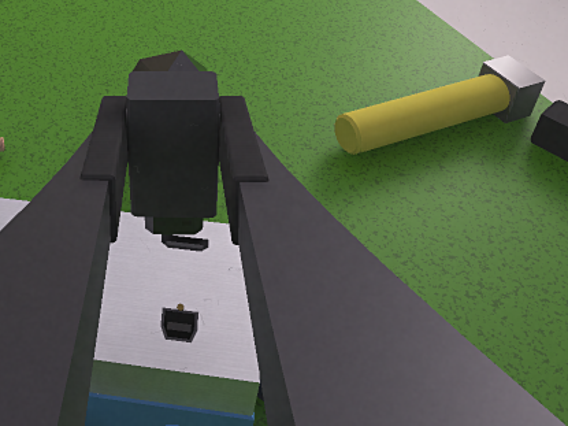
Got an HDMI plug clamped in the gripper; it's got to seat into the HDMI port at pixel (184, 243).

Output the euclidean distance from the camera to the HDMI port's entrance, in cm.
21.7 cm
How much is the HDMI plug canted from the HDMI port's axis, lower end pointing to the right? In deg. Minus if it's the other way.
3
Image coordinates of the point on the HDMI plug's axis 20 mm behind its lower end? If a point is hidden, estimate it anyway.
(173, 167)
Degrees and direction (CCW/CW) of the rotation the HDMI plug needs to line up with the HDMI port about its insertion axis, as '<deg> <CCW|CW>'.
4 CW
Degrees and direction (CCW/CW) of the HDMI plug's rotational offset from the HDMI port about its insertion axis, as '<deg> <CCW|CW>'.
4 CCW
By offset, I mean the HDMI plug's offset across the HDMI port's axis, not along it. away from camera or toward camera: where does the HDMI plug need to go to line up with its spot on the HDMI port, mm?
away from camera, 24.5 mm
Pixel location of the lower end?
(173, 228)
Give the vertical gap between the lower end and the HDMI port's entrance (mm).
34.8
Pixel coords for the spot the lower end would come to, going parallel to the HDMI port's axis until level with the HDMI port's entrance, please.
(167, 314)
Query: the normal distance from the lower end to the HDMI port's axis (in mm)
24.7
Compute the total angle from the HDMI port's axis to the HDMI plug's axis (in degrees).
3
